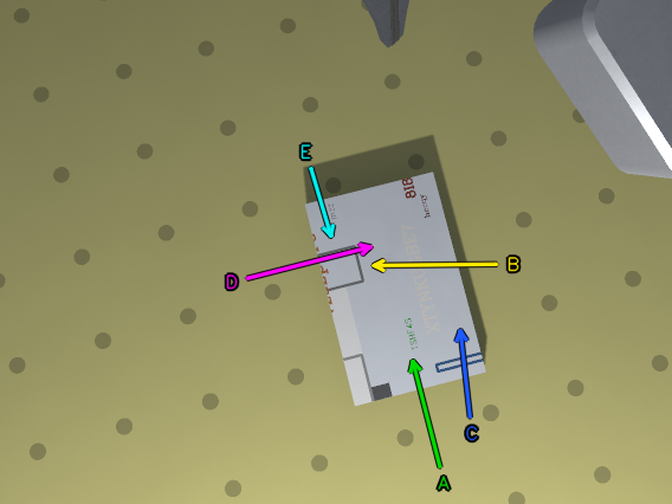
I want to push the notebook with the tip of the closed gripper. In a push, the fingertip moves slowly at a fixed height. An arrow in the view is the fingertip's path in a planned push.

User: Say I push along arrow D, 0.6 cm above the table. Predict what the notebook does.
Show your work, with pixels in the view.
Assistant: The push goes from [247, 278] to [370, 247].
In the view, it goes mostly right.
The center of mass is at [394, 288].
The push's line passes above the center of mass.
Pushing right, above the center of mass, turns it clockwise.
Answer: It slides, and turns clockwise by about 20° (seen from above).
